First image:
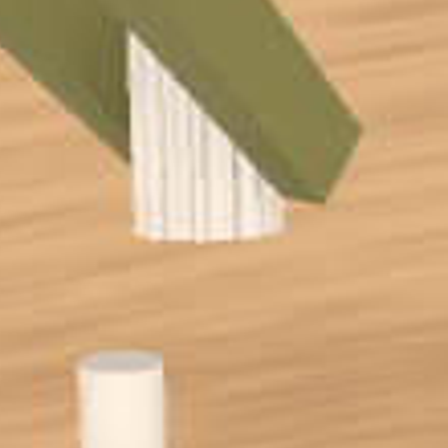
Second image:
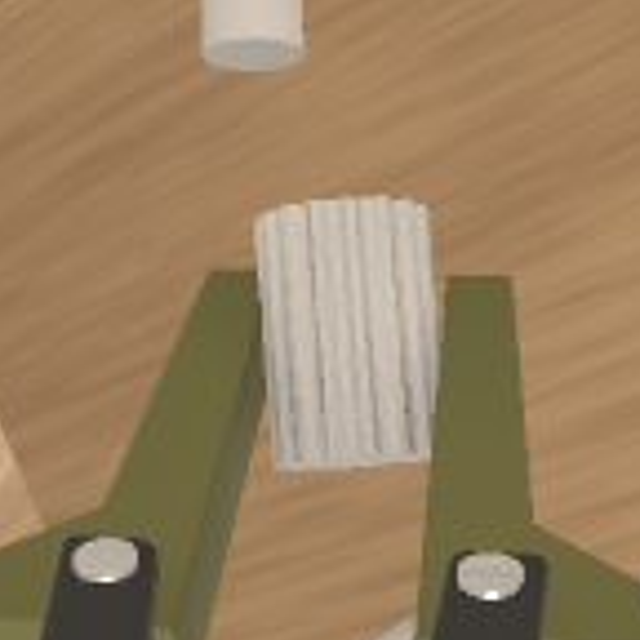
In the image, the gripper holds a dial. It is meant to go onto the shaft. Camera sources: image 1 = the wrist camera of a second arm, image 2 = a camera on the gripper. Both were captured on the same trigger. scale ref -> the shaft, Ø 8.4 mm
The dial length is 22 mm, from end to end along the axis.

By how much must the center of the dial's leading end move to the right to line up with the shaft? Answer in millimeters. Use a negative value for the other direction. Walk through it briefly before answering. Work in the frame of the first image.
Leading end at (208, 230), shaft at (120, 361)
Gap along the axis ≈ 9.4 mm
Pushed straight on, it lands at (209, 315)
Its miss has a component of 89.1 px to the right
Scale that way ≈ 9.75 px/mm
Offset = 89.1 / 9.75 = 9.1 mm
Answer: -9.1

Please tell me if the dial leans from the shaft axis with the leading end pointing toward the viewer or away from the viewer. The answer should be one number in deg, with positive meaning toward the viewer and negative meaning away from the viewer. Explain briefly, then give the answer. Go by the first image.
If it were straight, the dial would be seen about 79° from end-on
It's seen about 82° from end-on
Its tail end leans 82 - 79 = 3° away from the viewer, so its leading end points toward the viewer
Answer: 3

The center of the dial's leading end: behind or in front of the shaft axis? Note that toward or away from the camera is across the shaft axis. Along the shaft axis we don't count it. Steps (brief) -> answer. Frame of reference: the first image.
The first image: leading end at (208, 230), shaft at (120, 361)
The second image: leading end at (341, 216), shaft at (252, 55)
Let g be the gap along the axis, d the offset away from the first image's camera, and s the offset to the right in the first image
s ≈ 9.1 mm
In the first image it looks 13.7 mm out along the axis: 0.96 g + 0.27 d - 0.01 s = 13.7
In the second image it looks 8.0 mm across the axis (right is positive): 0.77 d - 0.64 s = 8.0
Solving: g = 9.3 mm, d = 18.0 mm
Answer: Behind
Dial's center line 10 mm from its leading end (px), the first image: (206, 137)
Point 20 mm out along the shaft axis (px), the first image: (116, 157)
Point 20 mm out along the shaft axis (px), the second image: (255, 294)
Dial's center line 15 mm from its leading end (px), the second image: (354, 379)
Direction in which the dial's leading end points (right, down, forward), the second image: [-0.09, -0.98, 0.15]
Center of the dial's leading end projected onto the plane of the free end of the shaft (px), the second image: (339, 118)

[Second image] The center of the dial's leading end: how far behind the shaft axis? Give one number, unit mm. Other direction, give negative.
18.7

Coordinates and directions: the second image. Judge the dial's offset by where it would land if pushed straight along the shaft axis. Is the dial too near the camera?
No
